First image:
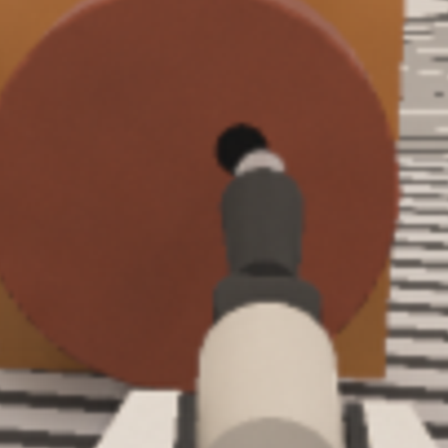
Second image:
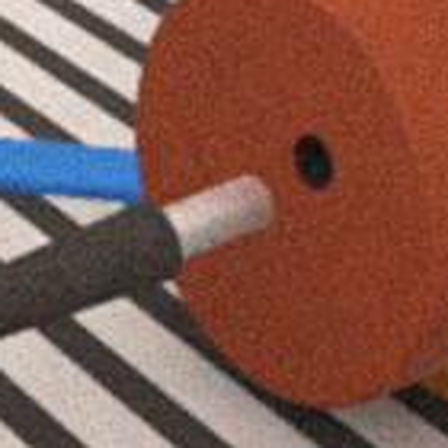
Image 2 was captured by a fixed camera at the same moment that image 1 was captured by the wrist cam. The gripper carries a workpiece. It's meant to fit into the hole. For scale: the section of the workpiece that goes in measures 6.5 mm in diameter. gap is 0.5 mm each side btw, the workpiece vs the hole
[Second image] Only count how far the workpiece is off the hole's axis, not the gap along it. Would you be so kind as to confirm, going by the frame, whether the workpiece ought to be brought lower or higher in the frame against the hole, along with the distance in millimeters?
Higher, 2.2 mm

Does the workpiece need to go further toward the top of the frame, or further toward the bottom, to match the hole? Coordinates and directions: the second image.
Further toward the top

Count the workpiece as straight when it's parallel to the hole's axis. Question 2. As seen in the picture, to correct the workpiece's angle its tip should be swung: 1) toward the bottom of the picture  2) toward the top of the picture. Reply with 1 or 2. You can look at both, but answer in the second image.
1

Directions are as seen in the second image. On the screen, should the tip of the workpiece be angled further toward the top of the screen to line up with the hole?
No

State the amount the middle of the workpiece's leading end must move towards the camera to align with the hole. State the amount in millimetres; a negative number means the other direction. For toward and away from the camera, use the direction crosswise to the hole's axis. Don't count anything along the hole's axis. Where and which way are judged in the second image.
-1.6

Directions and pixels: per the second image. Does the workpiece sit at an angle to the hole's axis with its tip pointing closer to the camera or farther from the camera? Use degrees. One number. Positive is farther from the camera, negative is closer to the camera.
-1.4

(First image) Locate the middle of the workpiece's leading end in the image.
(261, 175)

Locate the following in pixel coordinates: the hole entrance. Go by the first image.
(242, 150)

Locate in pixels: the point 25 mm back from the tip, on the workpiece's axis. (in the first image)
(263, 228)

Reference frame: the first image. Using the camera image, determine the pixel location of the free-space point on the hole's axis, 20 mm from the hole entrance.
(241, 180)

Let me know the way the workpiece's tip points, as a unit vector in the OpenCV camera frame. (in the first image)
[0.00, -0.33, 0.94]

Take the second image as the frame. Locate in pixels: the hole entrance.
(313, 162)

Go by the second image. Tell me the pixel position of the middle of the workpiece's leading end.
(256, 200)

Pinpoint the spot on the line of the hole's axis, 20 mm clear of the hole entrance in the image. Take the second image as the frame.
(191, 203)

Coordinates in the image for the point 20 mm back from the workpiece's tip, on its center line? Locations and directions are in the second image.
(128, 251)

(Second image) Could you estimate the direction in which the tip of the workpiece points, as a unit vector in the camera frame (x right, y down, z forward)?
[0.75, -0.24, 0.61]

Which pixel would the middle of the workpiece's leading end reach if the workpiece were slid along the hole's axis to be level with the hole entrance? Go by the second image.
(326, 176)

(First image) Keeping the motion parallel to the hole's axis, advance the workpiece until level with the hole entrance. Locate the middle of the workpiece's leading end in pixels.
(260, 158)
